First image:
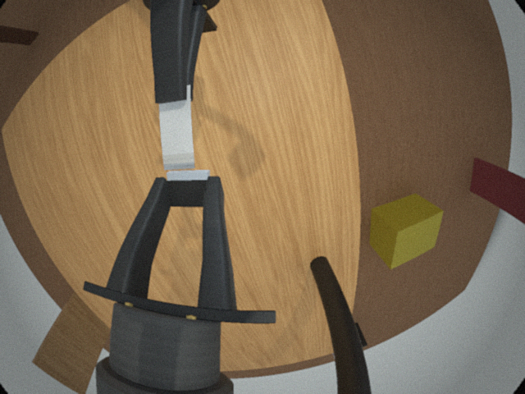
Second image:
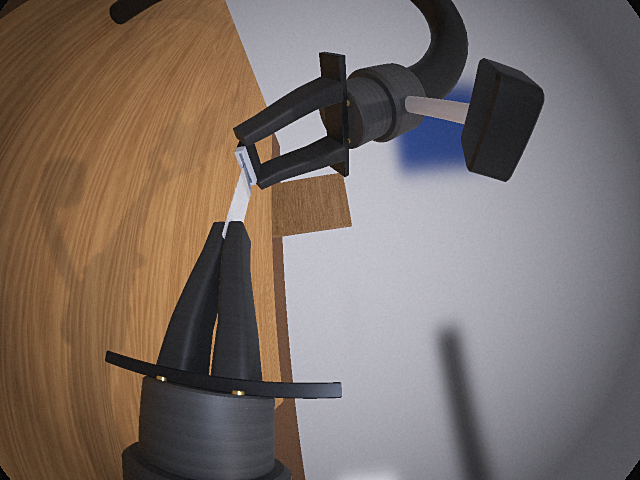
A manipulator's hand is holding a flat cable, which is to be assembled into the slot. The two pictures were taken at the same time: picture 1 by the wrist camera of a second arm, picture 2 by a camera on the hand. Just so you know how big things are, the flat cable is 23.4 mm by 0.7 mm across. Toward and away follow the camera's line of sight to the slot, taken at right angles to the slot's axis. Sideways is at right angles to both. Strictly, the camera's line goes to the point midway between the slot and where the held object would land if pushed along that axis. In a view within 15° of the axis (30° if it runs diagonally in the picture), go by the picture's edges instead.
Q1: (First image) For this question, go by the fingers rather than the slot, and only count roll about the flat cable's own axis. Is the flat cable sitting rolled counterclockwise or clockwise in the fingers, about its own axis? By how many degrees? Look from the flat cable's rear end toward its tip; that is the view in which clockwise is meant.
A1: 1° clockwise

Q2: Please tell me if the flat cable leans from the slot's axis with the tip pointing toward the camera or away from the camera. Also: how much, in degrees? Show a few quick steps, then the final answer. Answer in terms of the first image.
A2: If it were straight, the flat cable would be seen about 79° from end-on
It's seen about 82° from end-on
Its rear end leans 82 - 79 = 3° away from the camera, so its tip points toward the camera
Answer: 3° toward

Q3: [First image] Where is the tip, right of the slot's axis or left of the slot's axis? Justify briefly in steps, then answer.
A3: Tip at [179, 169], slot at [187, 171]
Gap along the axis ≈ 1.7 mm
Pushed straight in, it lands at [179, 171]
Its miss has a component of 8.3 px left
Scale that way ≈ 1.5 px/mm
Offset = 8.3 / 1.5 = 5.5 mm
Answer: left

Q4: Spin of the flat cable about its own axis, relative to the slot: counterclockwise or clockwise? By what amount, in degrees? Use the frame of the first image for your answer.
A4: 6° clockwise
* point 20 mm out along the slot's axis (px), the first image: [185, 140]
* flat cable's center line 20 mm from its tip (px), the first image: [176, 138]
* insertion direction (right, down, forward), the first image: [0.00, 0.94, 0.34]
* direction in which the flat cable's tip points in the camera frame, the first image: [0.03, 0.95, 0.31]
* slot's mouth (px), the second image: [245, 169]
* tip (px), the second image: [247, 177]
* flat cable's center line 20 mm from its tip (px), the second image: [241, 200]
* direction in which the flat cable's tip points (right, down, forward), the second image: [0.02, -0.84, 0.55]
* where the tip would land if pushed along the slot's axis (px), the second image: [248, 175]
